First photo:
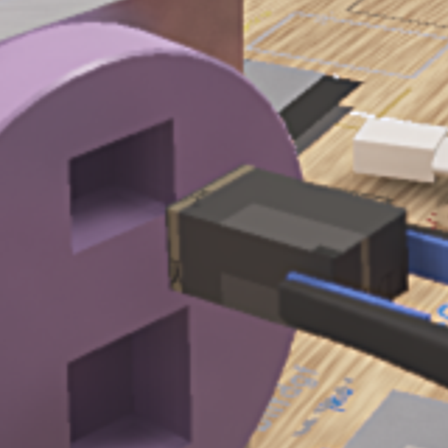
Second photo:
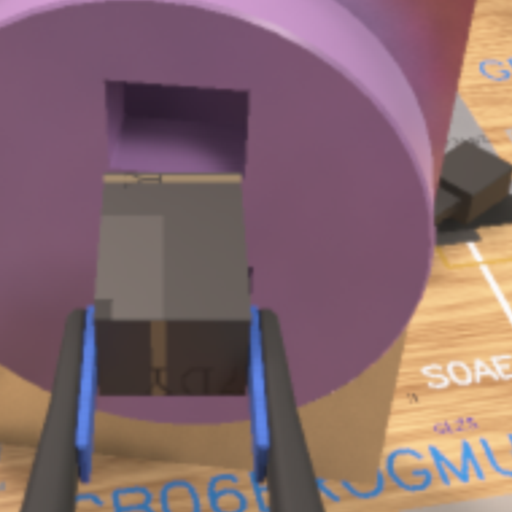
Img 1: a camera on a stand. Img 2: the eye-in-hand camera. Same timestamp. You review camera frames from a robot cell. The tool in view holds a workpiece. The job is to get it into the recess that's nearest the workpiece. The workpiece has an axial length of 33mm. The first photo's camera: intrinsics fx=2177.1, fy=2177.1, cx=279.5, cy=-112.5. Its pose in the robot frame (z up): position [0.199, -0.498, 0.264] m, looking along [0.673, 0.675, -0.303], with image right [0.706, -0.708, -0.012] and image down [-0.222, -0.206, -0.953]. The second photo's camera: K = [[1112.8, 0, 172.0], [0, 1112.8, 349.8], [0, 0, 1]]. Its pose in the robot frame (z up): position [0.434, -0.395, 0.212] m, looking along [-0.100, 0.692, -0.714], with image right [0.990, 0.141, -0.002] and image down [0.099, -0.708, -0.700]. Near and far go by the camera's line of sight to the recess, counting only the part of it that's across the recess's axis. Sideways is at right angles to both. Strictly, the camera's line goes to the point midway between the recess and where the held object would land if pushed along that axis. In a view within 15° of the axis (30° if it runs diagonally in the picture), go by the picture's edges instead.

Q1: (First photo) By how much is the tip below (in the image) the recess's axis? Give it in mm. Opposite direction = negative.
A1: 0.4
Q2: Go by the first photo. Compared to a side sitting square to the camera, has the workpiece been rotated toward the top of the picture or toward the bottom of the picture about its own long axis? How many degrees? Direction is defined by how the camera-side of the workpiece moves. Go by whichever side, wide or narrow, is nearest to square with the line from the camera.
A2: Down, 31°
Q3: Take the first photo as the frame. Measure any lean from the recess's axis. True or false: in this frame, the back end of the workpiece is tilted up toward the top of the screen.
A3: True
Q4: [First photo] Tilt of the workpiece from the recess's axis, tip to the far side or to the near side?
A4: Near side
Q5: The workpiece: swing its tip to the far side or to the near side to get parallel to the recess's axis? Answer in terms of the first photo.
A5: Far side
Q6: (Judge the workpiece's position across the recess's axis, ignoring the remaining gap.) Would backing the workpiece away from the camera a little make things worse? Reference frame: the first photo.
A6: Yes
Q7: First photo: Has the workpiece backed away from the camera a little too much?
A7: Yes
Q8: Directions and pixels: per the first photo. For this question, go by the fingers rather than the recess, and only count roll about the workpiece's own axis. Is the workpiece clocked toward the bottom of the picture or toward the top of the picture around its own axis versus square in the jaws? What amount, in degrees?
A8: 0°
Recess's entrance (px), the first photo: [123, 185]
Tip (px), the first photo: [205, 225]
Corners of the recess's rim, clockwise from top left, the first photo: [68, 159], [173, 117], [176, 209], [72, 254]
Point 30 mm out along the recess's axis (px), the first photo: [250, 242]
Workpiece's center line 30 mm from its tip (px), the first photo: [358, 270]
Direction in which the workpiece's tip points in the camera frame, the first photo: [-0.80, -0.14, 0.58]
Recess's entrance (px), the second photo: [176, 131]
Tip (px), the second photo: [172, 209]
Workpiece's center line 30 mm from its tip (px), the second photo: [172, 345]
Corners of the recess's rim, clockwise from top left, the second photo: [104, 79], [249, 90], [245, 179], [108, 168]
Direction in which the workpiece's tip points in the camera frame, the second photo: [0.00, -0.69, 0.72]
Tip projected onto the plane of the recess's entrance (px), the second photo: [187, 141]
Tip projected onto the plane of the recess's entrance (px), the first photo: [132, 192]
